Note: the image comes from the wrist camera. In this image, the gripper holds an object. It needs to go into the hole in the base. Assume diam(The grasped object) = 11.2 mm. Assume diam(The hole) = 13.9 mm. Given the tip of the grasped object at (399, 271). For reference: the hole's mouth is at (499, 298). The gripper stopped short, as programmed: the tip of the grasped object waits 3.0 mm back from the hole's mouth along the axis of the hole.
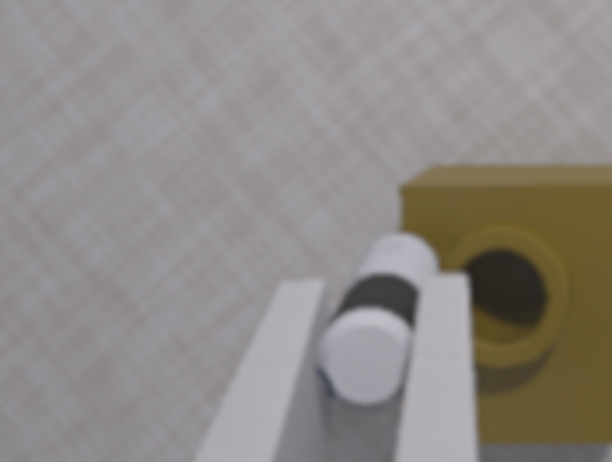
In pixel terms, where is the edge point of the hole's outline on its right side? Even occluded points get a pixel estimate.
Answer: (546, 299)
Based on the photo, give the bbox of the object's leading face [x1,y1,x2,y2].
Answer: [369, 241, 429, 300]
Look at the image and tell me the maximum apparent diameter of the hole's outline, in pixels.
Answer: 96 px
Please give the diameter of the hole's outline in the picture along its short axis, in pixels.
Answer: 93 px
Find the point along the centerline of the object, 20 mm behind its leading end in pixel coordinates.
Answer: (386, 308)
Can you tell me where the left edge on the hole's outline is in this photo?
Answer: (452, 297)
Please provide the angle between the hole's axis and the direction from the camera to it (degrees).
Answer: 16°
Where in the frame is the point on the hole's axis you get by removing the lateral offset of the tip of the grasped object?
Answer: (496, 303)
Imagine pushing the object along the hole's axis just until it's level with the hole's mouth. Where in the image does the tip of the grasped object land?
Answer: (404, 266)
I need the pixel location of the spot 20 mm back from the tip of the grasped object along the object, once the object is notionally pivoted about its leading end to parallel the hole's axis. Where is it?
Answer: (363, 304)
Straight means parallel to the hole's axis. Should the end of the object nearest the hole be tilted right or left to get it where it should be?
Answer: right
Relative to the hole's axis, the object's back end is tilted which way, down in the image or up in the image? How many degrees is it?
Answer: Down, 1°
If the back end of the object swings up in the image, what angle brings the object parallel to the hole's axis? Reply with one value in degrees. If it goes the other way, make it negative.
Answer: +1
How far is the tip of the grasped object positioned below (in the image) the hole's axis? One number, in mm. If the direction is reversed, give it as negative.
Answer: -4.4
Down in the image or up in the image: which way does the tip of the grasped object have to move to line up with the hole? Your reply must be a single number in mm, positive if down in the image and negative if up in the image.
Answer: +4.4
